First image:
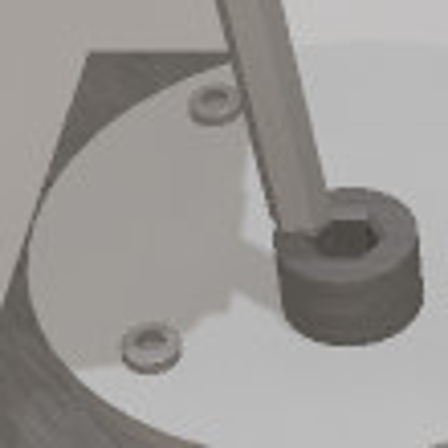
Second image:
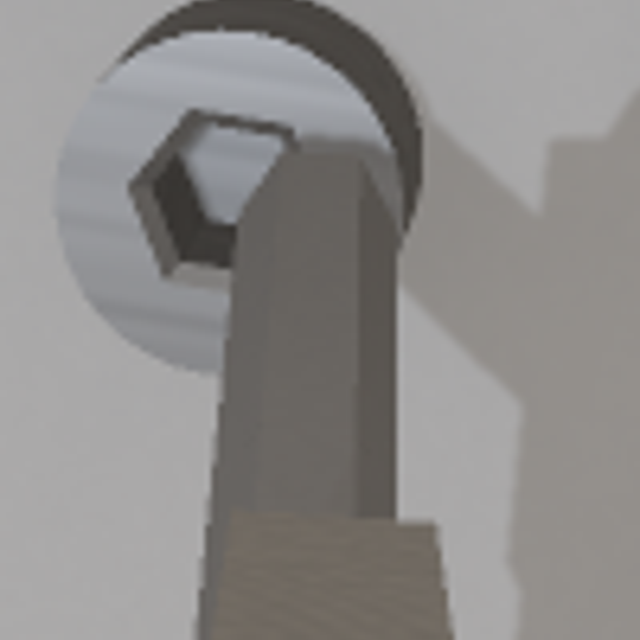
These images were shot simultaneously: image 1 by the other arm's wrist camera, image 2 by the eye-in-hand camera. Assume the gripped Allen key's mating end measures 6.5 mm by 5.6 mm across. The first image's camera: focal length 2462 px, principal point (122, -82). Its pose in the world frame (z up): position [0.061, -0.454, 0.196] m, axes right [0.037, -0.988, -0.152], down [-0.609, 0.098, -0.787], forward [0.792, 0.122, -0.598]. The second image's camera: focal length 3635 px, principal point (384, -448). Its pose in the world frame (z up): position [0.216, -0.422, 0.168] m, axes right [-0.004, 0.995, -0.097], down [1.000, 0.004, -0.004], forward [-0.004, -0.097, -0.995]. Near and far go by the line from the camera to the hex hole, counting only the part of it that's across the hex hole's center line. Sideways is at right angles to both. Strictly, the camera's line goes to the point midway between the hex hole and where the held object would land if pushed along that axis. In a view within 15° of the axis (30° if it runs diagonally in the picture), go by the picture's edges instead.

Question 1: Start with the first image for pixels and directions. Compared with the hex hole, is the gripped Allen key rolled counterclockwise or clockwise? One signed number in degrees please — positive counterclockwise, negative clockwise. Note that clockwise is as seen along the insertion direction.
4

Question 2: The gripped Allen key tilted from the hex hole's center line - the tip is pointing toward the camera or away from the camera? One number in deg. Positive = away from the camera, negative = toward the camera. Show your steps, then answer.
If it were straight, the gripped Allen key would be seen about 50° from end-on
It's seen about 58° from end-on
Its rear end leans 58 - 50 = 8° away from the camera, so its tip points toward the camera
Final answer: -8

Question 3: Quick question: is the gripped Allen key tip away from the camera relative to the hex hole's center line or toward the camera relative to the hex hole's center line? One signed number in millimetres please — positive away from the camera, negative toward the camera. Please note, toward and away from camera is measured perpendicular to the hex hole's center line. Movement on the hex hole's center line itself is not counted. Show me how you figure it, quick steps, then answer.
The first image: tip at (302, 218), hex hole at (345, 233)
The second image: tip at (317, 213), hex hole at (228, 204)
Let g be the gap along the axis, d the offset away from the first image's camera, and s the offset to the right in the first image
s ≈ -4.2 mm
In the first image it looks 2.0 mm out along the axis: 0.76 g + 0.65 d + 0.01 s = 2.0
In the second image it looks 3.4 mm across the axis (right is positive): 0.56 d - 0.83 s = 3.4
Solving: g = 2.8 mm, d = -0.2 mm
Final answer: -0.2

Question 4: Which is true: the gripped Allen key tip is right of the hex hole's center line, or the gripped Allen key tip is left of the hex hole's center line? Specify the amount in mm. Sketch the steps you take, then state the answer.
Tip at (302, 218), hex hole at (345, 233)
Gap along the axis ≈ 2.8 mm
Pushed straight in, it lands at (304, 239)
Its miss has a component of 40.7 px left
Scale that way ≈ 9.72 px/mm
Offset = 40.7 / 9.72 = 4.2 mm
Final answer: Left, 4.2 mm

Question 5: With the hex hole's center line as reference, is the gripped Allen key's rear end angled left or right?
Left

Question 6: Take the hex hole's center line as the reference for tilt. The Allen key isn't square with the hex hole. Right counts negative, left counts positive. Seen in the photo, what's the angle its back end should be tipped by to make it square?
-6°
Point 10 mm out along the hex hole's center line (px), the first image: (336, 157)
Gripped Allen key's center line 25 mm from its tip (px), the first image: (249, 7)
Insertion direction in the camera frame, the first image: [0.14, 0.83, 0.53]
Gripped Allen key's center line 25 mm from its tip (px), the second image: (304, 485)
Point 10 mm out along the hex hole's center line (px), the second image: (190, 268)
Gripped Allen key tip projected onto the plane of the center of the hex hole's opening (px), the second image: (325, 196)

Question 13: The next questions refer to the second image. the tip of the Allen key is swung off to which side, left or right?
left
